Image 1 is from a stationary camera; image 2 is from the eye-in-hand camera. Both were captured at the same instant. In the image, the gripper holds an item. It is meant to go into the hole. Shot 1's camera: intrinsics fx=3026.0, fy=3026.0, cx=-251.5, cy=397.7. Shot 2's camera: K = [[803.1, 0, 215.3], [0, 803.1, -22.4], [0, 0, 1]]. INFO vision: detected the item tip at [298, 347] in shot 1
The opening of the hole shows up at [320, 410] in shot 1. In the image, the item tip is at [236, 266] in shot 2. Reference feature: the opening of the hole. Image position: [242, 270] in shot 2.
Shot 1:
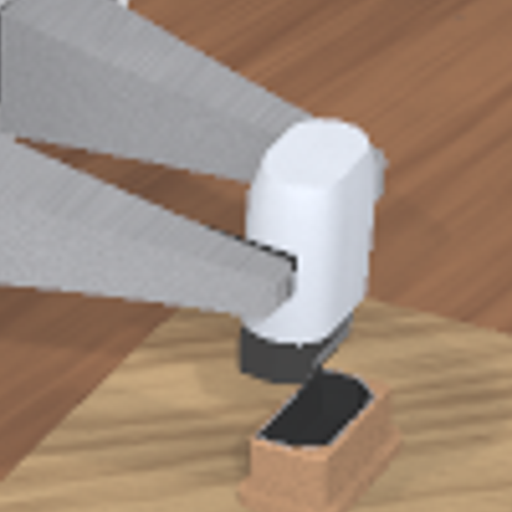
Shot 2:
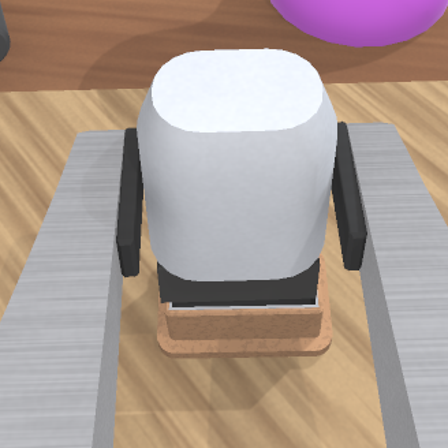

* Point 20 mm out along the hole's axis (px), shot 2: [240, 208]
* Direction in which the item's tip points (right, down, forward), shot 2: [0.02, 0.78, 0.63]
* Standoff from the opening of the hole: 1.06 cm
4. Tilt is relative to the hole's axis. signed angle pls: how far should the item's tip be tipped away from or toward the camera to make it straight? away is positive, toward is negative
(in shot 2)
+6°
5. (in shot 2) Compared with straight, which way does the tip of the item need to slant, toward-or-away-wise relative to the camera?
Away from the camera
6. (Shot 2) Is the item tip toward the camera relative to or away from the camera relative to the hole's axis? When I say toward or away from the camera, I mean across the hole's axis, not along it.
Toward
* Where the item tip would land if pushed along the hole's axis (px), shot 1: [299, 401]
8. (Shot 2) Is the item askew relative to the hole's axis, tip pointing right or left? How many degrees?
Left, 1°
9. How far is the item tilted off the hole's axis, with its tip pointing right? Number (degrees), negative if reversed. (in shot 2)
-1
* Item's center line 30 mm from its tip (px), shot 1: [312, 195]
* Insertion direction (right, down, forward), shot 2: [0.04, 0.71, 0.71]
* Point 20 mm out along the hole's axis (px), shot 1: [319, 307]
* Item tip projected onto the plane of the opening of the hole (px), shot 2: [238, 296]
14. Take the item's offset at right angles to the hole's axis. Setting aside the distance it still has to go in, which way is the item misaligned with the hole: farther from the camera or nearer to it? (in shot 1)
Farther
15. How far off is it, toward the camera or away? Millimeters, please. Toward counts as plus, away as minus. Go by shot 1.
-2.7 mm
